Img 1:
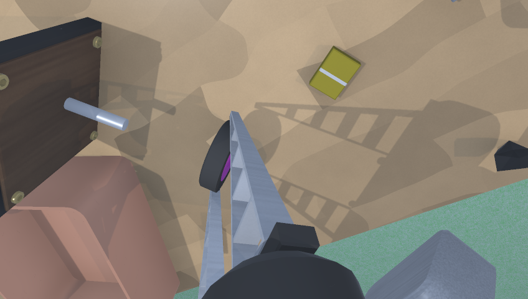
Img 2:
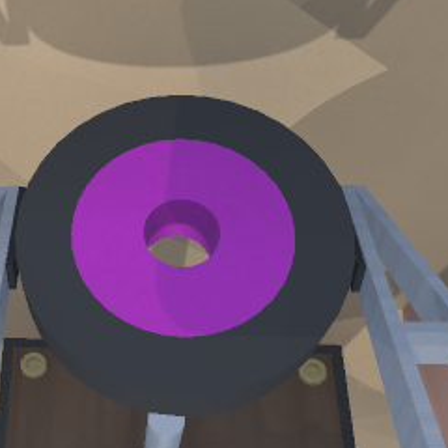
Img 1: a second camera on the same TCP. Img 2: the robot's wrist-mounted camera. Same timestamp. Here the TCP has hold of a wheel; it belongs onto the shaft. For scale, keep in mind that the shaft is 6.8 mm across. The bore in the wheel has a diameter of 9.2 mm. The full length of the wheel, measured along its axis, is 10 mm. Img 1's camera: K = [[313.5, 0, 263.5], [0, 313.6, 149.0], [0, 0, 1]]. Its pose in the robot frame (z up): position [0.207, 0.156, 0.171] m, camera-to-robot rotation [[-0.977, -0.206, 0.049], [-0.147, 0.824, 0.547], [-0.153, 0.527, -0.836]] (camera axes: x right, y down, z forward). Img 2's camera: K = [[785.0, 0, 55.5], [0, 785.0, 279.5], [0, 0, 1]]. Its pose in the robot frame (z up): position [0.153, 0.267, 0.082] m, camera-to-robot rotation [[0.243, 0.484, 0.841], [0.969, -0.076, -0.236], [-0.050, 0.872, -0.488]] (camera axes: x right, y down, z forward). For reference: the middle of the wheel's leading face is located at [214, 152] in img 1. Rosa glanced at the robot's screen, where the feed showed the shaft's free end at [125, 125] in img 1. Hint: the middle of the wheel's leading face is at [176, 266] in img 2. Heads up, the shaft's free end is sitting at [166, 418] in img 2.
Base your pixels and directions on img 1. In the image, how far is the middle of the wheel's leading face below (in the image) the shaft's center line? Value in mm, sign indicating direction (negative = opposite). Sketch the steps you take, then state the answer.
Leading end at [214, 152], shaft at [125, 125]
Gap along the axis ≈ 50.9 mm
Pushed straight on, it lands at [128, 119]
Its miss has a component of 6.1 px toward the top of the picture
Scale that way ≈ 1.82 px/mm
Offset = 6.1 / 1.82 = 3.4 mm
=> -3.4
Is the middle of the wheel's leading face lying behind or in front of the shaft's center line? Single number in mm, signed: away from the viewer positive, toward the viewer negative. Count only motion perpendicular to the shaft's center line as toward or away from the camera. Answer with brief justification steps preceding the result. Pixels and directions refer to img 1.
Img 1: leading end at [214, 152], shaft at [125, 125]
Img 2: leading end at [176, 266], shaft at [166, 418]
Let g be the gap along the axis, d the offset away from img 1's camera, and s the offset downward in img 1
s ≈ -3.3 mm
In img 1 it looks 48.0 mm out along the axis: 0.94 g + 0.35 d = 48.0
In img 2 it looks 19.7 mm out along the axis: 0.34 g + 0.84 d - 0.41 s = 19.7
Solving: g = 50.5 mm, d = 1.4 mm
=> 1.4
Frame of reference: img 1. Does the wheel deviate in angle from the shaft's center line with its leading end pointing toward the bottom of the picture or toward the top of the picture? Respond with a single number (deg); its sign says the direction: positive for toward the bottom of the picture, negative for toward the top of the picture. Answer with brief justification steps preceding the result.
Leading end at [214, 152]
10 mm back along its center line: [231, 159]
If it were straight, that would be at [231, 158]
The difference has a component of 0.8 px toward the bottom of the picture
At about 1.78 px/mm, that's 0.8 / 1.78 = 0.4 mm
Its rear end leans asin(0.4 / 10) = 2° that way, so its leading end points toward the top of the picture
=> -2
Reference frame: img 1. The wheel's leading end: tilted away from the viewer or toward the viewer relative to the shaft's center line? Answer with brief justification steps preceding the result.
If it were straight, the wheel would be seen about 85° from end-on
It's seen about 80° from end-on
Its rear end leans 85 - 80 = 5° toward the viewer, so its leading end points away from the viewer
=> away
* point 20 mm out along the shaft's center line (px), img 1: [160, 138]
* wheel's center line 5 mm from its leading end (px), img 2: [179, 250]
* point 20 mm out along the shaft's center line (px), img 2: [174, 377]
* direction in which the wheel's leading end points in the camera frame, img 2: [0.08, 0.40, 0.91]
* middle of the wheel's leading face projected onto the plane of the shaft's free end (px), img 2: [156, 403]
